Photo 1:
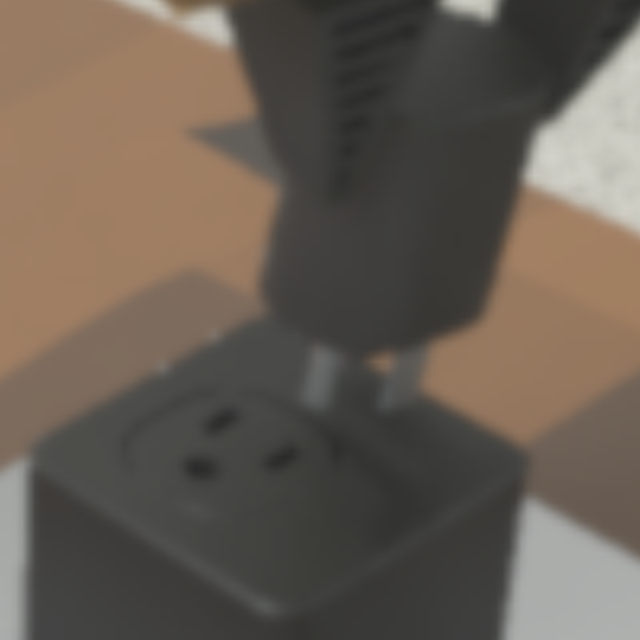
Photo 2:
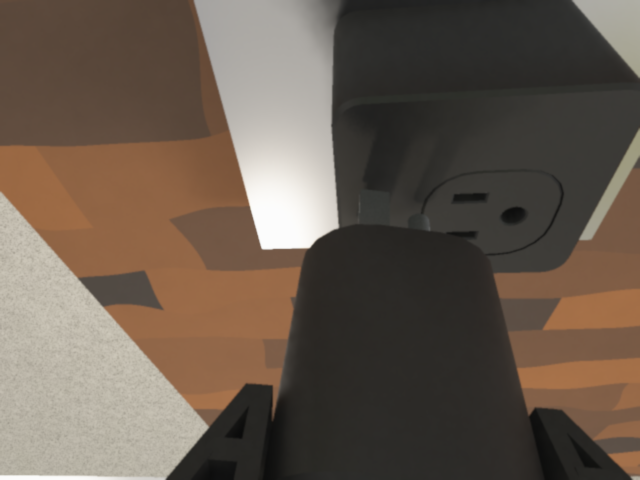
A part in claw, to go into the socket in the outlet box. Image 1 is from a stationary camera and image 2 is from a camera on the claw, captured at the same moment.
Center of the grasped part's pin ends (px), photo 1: (346, 391)
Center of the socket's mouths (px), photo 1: (229, 451)
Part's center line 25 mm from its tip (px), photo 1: (380, 262)
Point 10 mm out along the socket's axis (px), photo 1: (233, 399)
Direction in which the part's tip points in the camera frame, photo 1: [-0.08, 0.81, 0.59]
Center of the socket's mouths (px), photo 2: (487, 217)
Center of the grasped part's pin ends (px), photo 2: (392, 217)
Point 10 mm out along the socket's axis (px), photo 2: (497, 250)
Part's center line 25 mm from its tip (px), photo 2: (394, 302)
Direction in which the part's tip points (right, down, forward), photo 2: [0.11, -0.67, 0.73]
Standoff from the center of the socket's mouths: 2.5 mm
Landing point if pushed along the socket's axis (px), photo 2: (391, 209)
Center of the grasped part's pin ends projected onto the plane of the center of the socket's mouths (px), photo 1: (345, 404)
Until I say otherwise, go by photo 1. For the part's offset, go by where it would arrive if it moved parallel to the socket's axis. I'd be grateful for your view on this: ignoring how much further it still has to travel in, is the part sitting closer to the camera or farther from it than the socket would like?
farther
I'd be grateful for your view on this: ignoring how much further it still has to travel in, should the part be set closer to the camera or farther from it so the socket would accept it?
closer
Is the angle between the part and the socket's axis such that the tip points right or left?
Left
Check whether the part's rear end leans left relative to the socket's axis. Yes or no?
No
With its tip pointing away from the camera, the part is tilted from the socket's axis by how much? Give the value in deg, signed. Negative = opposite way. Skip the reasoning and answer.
1
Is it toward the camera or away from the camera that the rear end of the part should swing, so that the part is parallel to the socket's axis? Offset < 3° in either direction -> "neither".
neither
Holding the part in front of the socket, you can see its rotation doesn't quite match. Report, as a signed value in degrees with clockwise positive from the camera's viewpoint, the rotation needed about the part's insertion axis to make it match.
-8 degrees
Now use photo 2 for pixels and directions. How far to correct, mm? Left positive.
-20.8 mm
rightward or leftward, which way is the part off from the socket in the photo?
leftward
